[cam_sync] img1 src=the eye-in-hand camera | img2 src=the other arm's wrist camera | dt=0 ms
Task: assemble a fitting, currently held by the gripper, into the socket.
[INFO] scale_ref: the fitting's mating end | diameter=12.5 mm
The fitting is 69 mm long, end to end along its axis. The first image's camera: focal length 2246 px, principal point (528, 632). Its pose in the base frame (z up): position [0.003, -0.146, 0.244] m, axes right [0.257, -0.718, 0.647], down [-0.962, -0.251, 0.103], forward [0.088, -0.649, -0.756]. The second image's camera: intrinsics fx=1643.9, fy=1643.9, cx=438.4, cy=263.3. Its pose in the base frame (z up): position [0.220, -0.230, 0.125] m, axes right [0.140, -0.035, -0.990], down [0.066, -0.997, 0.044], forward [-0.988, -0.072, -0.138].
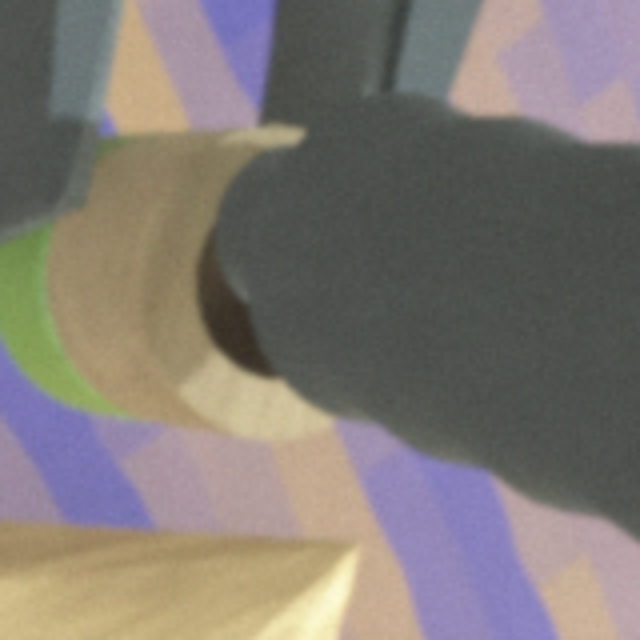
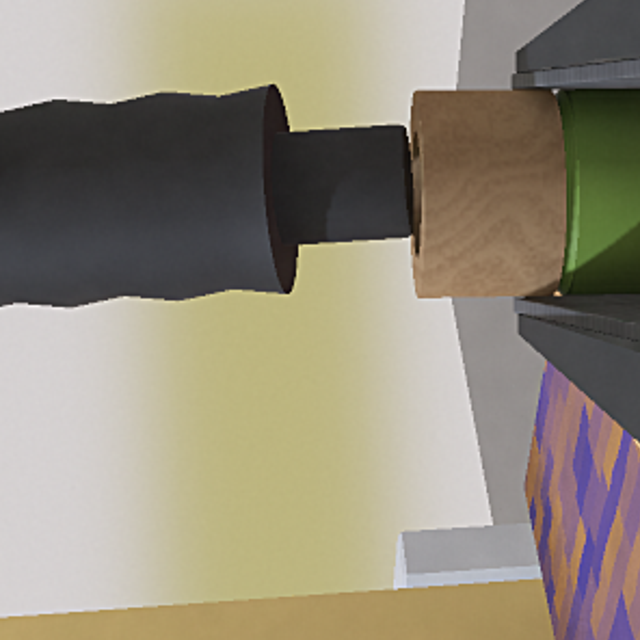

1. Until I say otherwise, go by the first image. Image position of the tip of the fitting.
(284, 227)
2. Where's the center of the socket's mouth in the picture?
(278, 285)
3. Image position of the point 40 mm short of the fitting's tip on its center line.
(629, 337)
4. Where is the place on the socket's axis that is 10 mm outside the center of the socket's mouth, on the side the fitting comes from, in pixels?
(352, 289)
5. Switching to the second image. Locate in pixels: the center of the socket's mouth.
(416, 194)
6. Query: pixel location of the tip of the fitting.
(408, 180)
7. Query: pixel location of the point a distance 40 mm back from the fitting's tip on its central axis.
(49, 204)
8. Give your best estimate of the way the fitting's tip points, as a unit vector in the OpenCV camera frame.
[1.00, -0.06, -0.06]
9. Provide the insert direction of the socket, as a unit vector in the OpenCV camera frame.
[1.00, -0.02, 0.09]
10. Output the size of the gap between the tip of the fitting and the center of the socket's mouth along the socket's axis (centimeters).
0.1 cm
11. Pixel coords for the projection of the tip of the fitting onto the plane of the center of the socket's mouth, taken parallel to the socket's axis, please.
(418, 180)
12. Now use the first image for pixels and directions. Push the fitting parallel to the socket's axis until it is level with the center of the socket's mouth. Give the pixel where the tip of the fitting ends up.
(276, 227)
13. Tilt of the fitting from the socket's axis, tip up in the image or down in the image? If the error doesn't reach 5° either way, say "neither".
Up
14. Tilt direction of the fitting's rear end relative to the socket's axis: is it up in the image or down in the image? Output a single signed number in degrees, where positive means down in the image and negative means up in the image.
9
